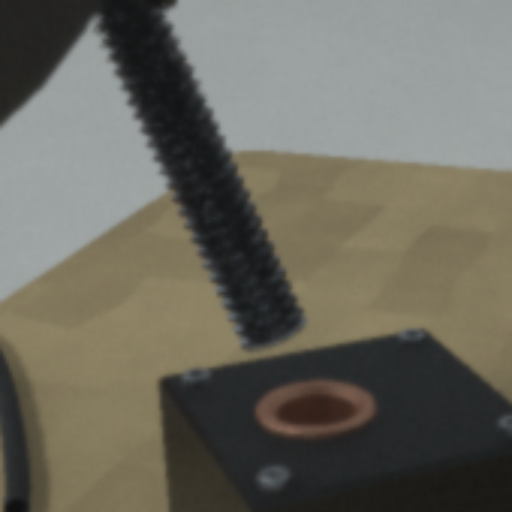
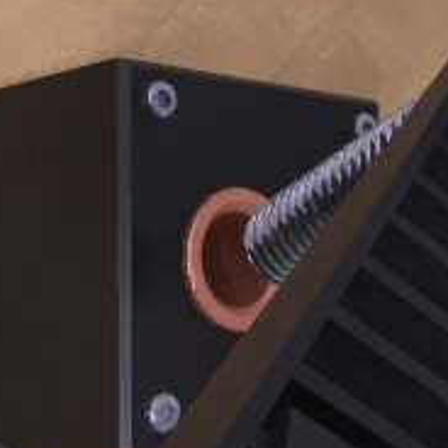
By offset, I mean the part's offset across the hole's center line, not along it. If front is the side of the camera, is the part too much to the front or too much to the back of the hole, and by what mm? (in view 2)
Too much to the front, 6.3 mm.

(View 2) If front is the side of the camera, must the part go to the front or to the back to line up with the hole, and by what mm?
To the back, 6.3 mm.

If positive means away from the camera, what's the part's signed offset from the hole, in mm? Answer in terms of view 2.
-6.3 mm

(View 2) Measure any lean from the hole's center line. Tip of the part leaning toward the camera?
No

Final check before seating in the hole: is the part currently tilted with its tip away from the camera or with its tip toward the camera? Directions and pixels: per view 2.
It is tilted with its tip 16.7° away from the camera.

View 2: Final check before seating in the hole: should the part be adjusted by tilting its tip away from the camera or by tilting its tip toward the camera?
It should be adjusted by tilting its tip 16.7° toward the camera.

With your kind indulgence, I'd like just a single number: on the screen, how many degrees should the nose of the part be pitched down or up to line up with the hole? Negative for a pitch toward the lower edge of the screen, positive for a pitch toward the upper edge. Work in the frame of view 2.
+12.8°

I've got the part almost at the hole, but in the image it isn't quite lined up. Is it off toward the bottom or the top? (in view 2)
top
